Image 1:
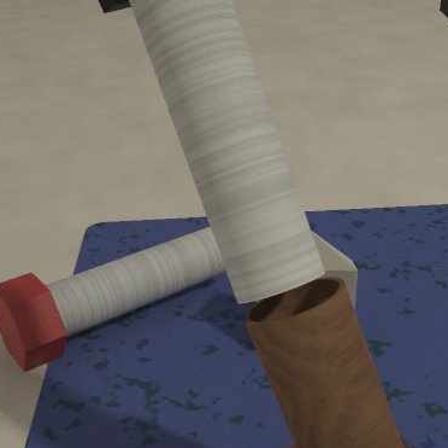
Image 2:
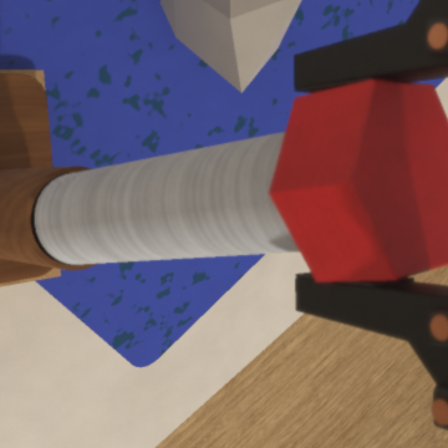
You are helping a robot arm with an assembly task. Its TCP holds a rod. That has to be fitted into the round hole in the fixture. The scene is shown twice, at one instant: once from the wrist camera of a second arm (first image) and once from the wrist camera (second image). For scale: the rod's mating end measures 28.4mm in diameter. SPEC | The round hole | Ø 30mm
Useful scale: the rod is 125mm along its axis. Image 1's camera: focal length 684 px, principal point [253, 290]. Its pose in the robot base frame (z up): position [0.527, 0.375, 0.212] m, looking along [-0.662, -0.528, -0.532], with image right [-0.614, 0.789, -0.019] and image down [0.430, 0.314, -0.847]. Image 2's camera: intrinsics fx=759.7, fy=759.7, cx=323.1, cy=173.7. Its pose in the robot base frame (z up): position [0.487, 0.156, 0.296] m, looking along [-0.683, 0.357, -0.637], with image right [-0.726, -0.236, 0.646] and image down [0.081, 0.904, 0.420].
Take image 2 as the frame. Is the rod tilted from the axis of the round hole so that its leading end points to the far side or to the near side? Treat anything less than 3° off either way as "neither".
near side
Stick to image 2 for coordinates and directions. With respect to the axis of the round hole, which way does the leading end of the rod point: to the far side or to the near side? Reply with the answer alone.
near side
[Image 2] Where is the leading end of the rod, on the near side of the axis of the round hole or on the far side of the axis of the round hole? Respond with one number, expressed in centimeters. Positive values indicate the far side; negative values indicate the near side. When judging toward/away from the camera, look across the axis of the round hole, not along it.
-0.3
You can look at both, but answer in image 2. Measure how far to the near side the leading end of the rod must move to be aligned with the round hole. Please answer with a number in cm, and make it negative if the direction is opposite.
-0.3
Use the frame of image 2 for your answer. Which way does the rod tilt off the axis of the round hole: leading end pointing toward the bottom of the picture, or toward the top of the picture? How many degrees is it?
down, 6.1°
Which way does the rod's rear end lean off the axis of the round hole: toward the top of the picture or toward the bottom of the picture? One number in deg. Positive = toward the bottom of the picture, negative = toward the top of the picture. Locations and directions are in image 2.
-6.1
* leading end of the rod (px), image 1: [281, 287]
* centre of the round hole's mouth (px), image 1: [293, 299]
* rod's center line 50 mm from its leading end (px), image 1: [225, 130]
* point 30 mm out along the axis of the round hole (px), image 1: [259, 210]
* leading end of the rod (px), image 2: [77, 218]
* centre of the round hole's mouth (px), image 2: [77, 218]
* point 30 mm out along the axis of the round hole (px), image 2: [123, 221]
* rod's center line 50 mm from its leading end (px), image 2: [180, 205]
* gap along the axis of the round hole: 0.6 cm
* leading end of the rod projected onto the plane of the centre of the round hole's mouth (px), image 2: [69, 218]
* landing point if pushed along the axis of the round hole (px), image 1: [287, 303]
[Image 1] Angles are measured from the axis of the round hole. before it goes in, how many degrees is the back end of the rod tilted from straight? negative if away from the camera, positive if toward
-8.7°
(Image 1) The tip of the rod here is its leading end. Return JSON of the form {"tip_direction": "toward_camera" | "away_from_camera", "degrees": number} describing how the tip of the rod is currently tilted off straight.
{"tip_direction": "toward_camera", "degrees": 8.7}
